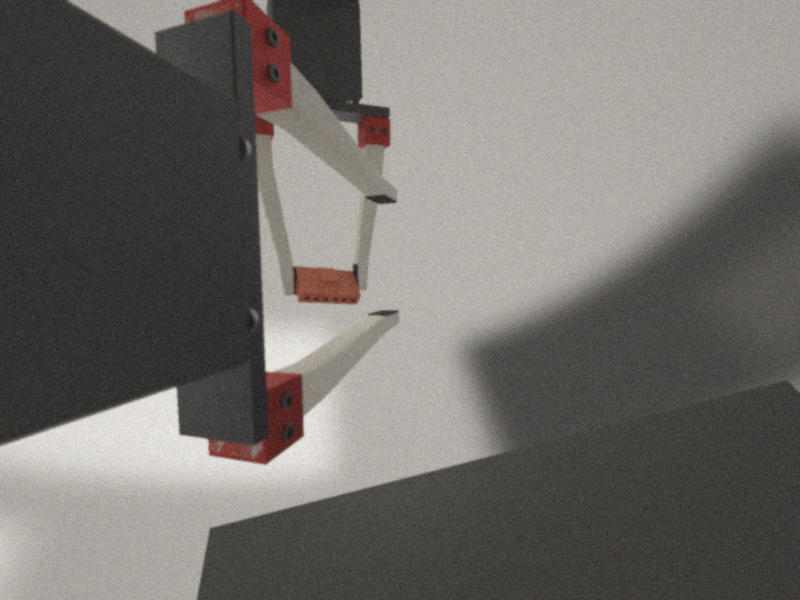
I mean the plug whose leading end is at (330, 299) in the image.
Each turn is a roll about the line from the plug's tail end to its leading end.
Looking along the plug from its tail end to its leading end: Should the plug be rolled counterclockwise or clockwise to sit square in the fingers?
Clockwise
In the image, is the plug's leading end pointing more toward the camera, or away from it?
Toward
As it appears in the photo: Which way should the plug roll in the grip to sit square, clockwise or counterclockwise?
Counterclockwise
